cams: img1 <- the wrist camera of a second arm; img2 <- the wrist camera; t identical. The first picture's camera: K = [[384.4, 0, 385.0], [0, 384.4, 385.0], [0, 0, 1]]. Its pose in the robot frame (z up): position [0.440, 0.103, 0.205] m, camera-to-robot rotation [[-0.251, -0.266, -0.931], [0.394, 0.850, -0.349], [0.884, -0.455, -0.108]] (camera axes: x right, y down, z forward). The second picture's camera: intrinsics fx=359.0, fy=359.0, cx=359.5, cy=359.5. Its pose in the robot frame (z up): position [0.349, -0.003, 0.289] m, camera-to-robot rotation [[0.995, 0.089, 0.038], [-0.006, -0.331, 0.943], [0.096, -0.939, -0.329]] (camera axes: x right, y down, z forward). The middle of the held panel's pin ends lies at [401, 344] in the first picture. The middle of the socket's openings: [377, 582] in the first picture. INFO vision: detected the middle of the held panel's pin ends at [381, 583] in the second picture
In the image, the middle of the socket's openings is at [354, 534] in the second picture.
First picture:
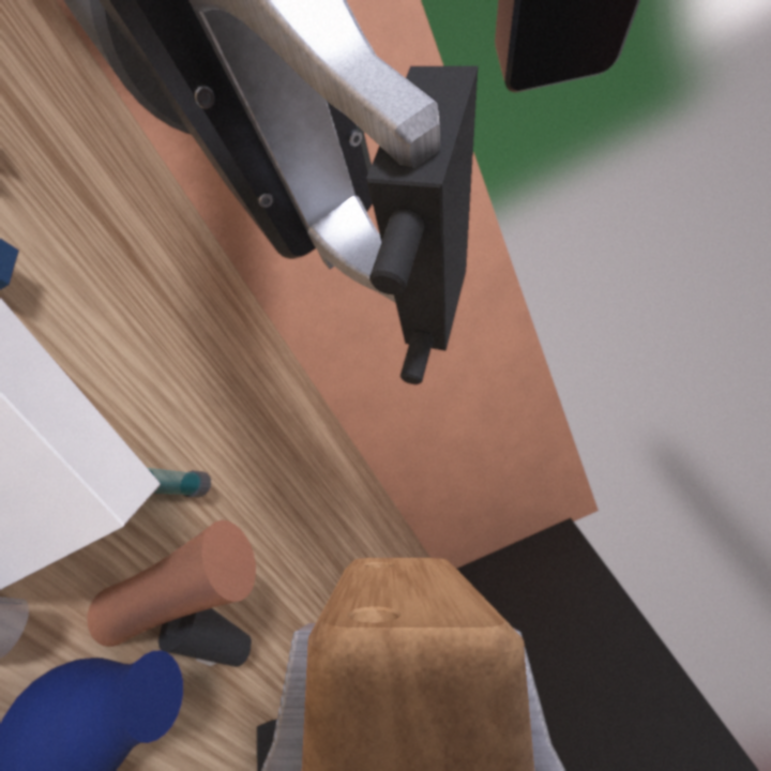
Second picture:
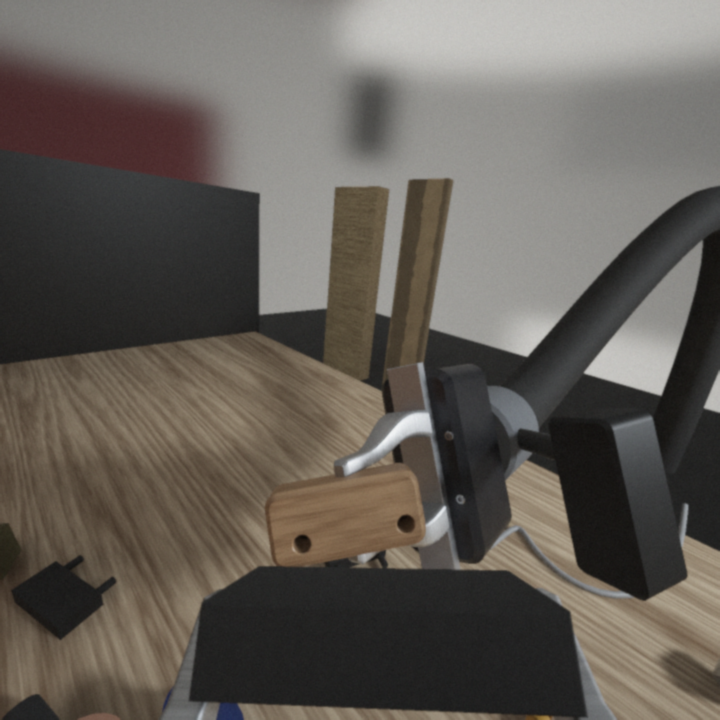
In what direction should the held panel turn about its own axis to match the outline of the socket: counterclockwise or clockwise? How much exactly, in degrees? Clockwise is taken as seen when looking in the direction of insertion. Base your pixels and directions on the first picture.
10 degrees counterclockwise

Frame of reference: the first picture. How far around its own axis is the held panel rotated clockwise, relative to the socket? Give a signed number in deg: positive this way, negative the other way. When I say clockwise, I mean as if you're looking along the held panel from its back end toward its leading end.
10

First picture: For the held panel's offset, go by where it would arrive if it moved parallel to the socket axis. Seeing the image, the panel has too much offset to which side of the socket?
The right

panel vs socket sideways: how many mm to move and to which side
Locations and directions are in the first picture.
5.1 mm, left

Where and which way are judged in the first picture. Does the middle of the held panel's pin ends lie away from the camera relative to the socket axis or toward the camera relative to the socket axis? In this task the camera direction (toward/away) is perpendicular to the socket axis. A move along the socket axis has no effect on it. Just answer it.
toward

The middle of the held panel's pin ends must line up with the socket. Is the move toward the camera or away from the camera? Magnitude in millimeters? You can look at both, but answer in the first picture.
6.8 mm away

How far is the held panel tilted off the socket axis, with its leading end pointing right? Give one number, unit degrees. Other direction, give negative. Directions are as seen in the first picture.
-16

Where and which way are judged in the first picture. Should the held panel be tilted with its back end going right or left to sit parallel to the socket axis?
left

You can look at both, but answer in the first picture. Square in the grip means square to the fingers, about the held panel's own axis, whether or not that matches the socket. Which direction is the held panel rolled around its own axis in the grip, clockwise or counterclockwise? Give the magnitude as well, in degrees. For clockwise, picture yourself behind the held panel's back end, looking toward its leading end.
0 degrees

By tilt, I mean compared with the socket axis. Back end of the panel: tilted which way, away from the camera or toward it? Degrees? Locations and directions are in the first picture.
Away from the camera, 4°
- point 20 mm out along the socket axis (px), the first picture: [377, 480]
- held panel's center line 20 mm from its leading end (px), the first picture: [423, 269]
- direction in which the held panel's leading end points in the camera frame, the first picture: [-0.27, 0.91, -0.32]
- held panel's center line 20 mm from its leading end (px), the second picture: [381, 607]
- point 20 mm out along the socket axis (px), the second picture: [356, 557]
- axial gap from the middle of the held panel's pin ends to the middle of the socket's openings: 48.5 mm
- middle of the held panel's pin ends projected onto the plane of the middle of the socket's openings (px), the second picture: [368, 518]
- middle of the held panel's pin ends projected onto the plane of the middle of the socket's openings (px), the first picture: [404, 591]

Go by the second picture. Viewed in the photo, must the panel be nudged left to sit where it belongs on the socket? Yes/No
Yes

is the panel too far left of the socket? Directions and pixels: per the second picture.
no
